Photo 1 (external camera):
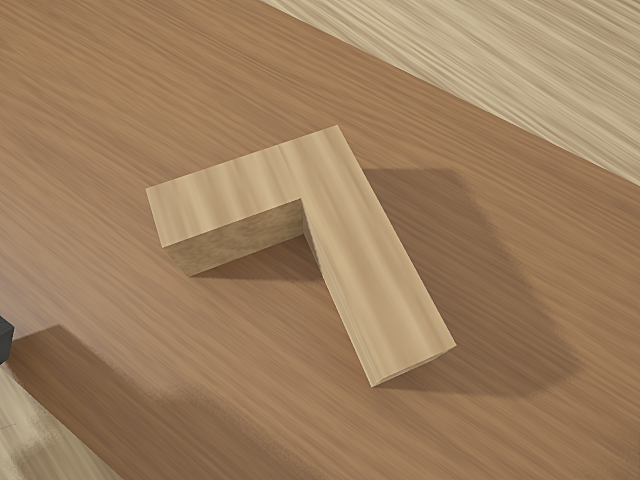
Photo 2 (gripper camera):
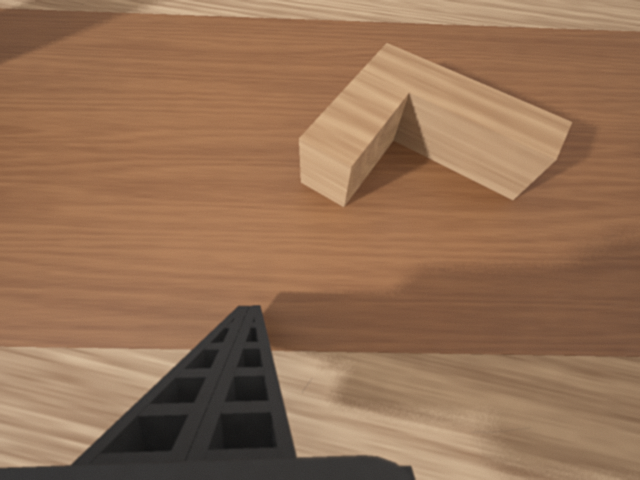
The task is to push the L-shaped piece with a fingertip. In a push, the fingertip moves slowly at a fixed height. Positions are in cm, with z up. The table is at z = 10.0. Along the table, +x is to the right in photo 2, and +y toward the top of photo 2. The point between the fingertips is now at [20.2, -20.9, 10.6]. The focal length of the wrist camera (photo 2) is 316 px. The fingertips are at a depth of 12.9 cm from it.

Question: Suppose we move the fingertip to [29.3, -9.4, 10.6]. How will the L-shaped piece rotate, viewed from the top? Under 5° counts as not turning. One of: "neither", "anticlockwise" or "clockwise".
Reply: neither

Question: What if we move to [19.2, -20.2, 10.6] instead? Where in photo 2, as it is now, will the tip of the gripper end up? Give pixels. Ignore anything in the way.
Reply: [228, 308]
